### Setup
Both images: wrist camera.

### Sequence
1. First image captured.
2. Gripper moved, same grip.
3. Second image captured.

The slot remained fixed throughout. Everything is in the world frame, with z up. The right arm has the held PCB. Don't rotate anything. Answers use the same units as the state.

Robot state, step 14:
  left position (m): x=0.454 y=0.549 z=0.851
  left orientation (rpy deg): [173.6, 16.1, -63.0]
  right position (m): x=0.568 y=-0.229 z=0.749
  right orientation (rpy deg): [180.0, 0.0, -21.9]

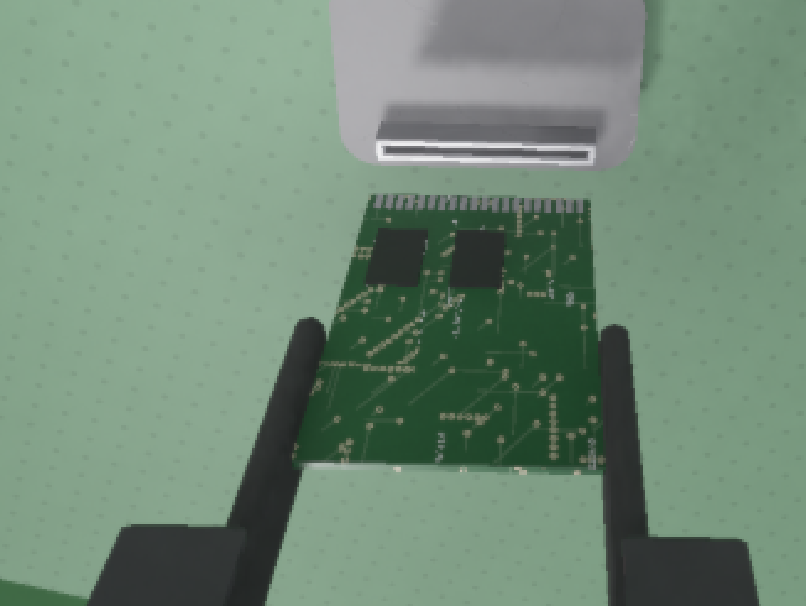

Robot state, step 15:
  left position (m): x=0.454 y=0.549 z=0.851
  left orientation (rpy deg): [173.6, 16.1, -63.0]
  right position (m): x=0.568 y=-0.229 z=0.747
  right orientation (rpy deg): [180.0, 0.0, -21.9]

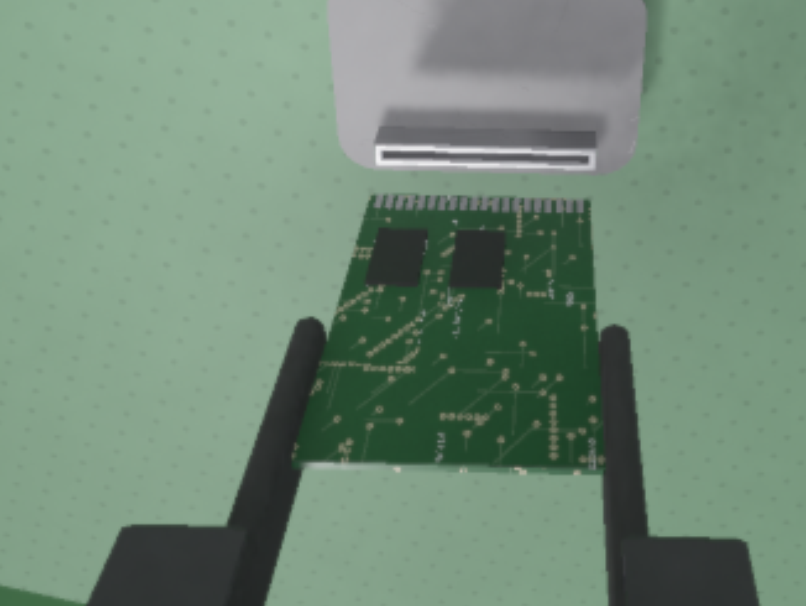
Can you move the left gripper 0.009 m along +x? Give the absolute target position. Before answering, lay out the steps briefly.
Now at x=0.454 y=0.549 z=0.851
Move by x=0.009 y=0.000 z=0.000
x: 0.454 + 0.009 = 0.463
y: 0.549 + 0.000 = 0.549
z: 0.851 + 0.000 = 0.851
Answer: x=0.463 y=0.549 z=0.851
